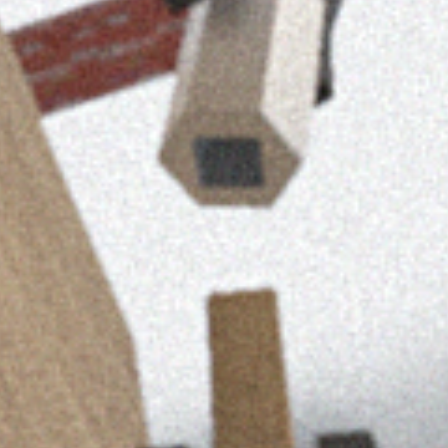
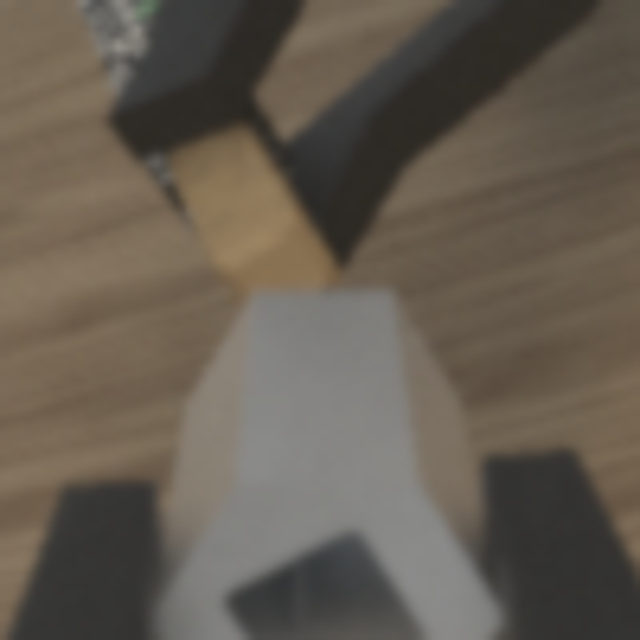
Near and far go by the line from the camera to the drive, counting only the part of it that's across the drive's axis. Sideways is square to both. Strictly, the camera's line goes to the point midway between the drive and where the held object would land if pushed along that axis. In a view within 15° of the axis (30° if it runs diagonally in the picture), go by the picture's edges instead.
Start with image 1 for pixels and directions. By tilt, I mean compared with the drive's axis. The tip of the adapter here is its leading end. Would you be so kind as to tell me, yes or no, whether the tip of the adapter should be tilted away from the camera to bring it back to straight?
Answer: Yes
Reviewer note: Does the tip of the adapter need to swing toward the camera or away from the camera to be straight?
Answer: The tip needs to swing 7.2° away from the camera.
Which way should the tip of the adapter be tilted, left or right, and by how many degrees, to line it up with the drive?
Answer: Right, 10.2 degrees
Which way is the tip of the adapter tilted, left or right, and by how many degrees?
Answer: Left, 10.2 degrees
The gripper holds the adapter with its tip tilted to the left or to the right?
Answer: The tip is tilted to the left.
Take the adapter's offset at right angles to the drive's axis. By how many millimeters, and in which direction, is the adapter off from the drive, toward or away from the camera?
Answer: 2 mm away from the camera
